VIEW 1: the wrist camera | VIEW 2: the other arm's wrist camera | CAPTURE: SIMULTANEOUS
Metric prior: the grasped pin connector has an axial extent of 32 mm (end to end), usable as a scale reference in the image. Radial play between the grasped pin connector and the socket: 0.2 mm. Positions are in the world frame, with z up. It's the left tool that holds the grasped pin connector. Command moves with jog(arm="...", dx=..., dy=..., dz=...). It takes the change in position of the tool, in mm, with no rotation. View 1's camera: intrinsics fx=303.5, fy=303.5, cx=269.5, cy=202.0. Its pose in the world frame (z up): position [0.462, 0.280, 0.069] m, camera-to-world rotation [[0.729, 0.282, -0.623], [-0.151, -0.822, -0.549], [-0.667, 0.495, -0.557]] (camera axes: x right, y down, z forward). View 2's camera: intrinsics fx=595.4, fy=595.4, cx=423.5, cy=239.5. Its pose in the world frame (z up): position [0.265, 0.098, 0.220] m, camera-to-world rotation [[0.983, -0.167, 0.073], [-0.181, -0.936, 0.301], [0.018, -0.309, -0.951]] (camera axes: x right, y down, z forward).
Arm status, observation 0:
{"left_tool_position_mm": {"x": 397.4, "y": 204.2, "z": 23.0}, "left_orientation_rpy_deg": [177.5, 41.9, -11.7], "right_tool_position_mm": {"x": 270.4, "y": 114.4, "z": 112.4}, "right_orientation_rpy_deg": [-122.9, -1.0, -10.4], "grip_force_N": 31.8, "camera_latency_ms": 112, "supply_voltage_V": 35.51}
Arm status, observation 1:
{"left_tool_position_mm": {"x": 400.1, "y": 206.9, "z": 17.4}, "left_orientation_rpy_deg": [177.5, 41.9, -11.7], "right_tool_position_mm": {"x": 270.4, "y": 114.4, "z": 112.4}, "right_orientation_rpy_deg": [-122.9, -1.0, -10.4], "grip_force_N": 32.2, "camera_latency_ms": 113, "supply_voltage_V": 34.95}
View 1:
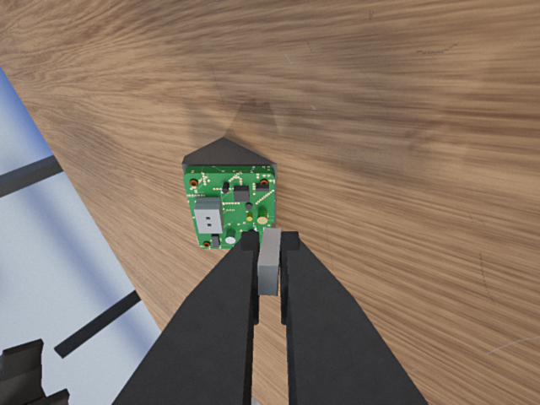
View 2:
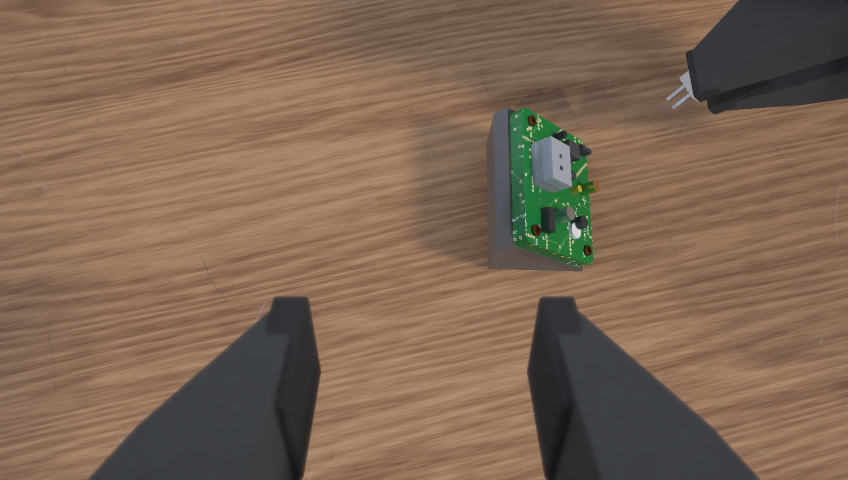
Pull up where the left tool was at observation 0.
{"x": 397.4, "y": 204.2, "z": 23.0}
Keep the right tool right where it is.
jog(arm="right", dx=0.0, dy=0.0, dz=0.0)
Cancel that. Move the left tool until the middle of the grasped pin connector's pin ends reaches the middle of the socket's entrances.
jog(arm="left", dx=-50.5, dy=-16.9, dz=-0.7)
